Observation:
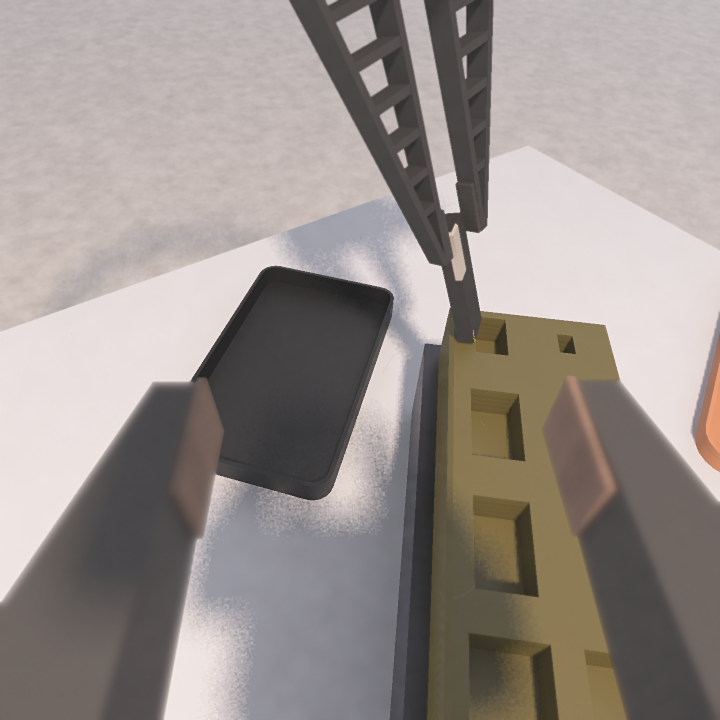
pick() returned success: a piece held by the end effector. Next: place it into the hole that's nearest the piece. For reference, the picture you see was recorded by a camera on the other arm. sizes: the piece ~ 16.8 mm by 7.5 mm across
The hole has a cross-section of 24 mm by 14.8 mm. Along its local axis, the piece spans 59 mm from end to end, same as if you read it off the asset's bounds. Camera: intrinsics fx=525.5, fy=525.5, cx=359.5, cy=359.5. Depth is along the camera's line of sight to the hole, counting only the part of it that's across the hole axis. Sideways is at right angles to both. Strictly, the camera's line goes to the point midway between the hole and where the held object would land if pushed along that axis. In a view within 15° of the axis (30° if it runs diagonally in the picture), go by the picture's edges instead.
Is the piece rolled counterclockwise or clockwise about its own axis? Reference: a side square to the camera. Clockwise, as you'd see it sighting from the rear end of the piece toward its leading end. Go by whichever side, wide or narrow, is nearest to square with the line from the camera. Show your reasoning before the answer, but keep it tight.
Across its leading end, its midline runs from (464, 332) to (476, 332)
Square to the camera, that would run from (464, 333) to (476, 330)
So it's rolled about 19° clockwise
=> clockwise

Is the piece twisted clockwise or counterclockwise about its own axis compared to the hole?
clockwise

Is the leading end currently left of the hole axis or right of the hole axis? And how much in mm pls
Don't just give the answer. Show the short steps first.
Leading end at (470, 332), hole at (491, 335)
Gap along the axis ≈ 1.2 mm
Pushed straight in, it lands at (470, 334)
Its miss has a component of 20.7 px left
Scale that way ≈ 2.15 px/mm
Offset = 20.7 / 2.15 = 9.6 mm
=> left, 9.6 mm

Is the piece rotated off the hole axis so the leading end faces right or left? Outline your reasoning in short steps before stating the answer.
Leading end at (470, 332)
50 mm back along its center line: (452, 241)
If it were straight, that would be at (494, 244)
The difference has a component of 41.8 px left
At about 2.48 px/mm, that's 41.8 / 2.48 = 16.9 mm
Its rear end leans asin(16.9 / 50) = 20° that way, so its leading end points right
=> right

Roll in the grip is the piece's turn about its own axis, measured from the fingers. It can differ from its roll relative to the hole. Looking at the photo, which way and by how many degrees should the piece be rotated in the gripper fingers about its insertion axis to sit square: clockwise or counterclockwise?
clockwise, 22°
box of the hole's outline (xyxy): [475, 316, 508, 355]
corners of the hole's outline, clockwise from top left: (475, 316), (505, 319), (508, 355), (476, 351)
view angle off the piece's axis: 49°
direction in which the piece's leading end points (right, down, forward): [0.28, 0.71, 0.64]
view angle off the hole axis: 47°
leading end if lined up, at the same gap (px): (491, 333)
